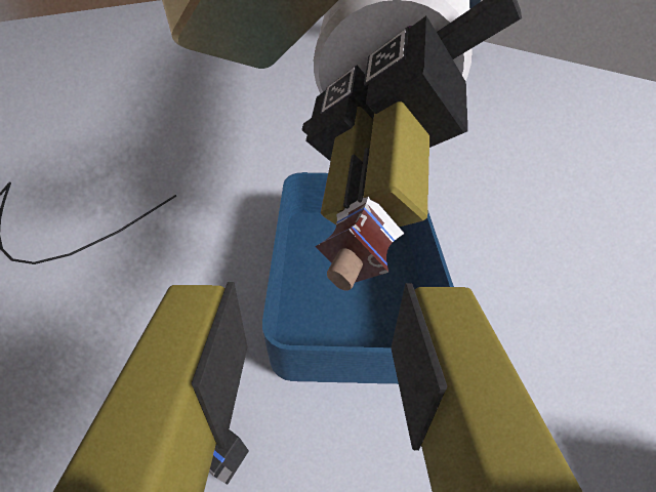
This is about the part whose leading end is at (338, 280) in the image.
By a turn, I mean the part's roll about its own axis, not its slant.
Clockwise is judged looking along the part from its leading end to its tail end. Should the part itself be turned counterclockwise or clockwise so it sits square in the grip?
Clockwise
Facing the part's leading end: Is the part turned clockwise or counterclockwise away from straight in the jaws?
Counterclockwise
